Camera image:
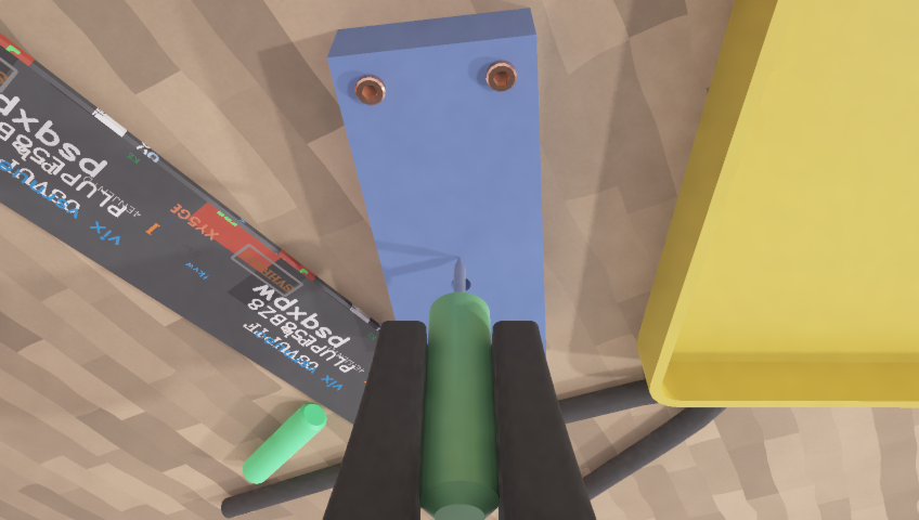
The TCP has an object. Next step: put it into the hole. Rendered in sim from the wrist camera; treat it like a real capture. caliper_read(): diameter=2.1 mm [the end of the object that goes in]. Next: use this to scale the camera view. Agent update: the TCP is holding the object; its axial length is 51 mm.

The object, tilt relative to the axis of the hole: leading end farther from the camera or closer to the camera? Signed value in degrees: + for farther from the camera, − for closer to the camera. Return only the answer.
1
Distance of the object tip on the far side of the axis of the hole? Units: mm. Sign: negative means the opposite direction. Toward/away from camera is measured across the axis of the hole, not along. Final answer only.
-7.2
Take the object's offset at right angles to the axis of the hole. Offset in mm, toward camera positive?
7.2 mm
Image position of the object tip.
(459, 257)
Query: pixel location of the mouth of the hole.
(460, 284)
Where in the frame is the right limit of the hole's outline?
(470, 284)
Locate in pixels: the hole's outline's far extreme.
(460, 291)
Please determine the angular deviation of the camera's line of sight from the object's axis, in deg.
40°
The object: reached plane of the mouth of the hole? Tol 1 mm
Yes
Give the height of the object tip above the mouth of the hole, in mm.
0.2 mm
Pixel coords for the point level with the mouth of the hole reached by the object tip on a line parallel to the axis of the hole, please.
(459, 257)
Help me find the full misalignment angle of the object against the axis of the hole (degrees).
1°
